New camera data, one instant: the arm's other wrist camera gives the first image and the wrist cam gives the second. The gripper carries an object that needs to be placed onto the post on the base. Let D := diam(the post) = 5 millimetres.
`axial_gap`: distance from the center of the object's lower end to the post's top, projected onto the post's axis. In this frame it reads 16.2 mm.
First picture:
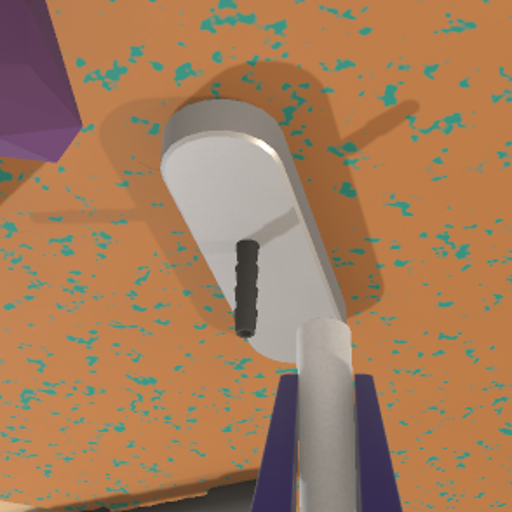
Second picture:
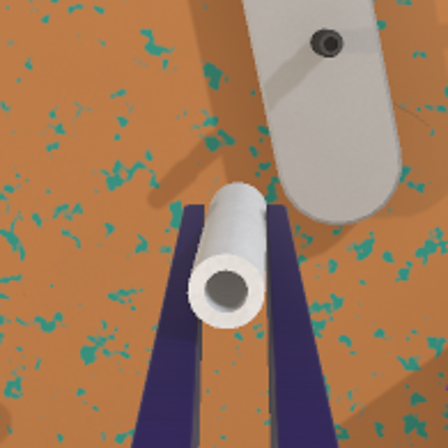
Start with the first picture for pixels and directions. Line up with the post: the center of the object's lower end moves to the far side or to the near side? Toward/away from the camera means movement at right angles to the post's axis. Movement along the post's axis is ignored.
Far side

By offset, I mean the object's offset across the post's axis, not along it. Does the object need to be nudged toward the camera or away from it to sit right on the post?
Away from it

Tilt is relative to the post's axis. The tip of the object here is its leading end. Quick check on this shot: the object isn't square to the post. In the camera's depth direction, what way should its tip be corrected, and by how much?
Toward the camera, 2°

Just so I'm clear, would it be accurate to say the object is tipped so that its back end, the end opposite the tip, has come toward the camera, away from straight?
Yes

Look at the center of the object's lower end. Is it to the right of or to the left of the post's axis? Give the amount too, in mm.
14.8 mm right

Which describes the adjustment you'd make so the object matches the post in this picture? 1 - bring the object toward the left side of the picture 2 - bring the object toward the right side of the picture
1
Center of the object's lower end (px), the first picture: (323, 331)
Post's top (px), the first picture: (245, 333)
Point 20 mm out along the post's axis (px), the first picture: (242, 420)
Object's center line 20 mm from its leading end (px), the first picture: (326, 431)
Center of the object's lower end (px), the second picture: (238, 210)
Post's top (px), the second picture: (331, 44)
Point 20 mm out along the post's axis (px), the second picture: (339, 46)
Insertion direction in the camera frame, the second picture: [0.04, -0.18, 0.98]
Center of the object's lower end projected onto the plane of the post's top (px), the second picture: (239, 197)
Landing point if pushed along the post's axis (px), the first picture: (322, 255)

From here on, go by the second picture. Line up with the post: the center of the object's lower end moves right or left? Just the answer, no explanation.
Right

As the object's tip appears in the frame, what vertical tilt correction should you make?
Tip tilted down

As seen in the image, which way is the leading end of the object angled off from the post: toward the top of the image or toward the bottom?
top

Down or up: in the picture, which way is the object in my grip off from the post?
down

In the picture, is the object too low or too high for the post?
It's too low in the picture.
